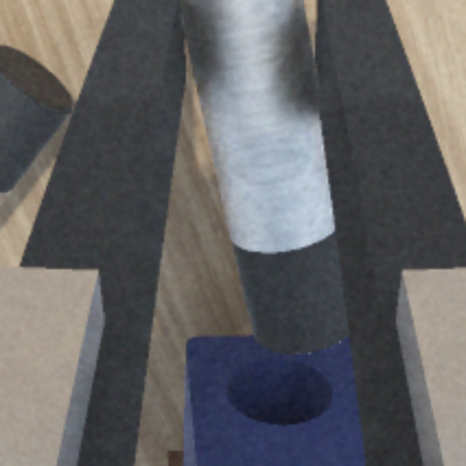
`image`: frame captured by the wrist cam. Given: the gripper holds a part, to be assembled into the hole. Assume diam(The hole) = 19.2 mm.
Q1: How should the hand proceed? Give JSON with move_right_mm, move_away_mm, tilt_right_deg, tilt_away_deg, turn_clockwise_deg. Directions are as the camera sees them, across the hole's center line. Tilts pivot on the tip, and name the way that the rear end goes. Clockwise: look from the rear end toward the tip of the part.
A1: {"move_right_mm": -3.6, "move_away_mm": 0.4, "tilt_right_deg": 14, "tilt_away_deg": -1, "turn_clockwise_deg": 0}
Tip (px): (306, 324)
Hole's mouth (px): (279, 390)
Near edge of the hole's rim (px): (275, 424)
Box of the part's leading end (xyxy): [253, 295, 360, 355]
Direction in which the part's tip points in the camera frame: [0.19, 0.96, 0.21]
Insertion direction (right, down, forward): [-0.05, 0.97, 0.25]
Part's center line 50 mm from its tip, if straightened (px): (333, 41)
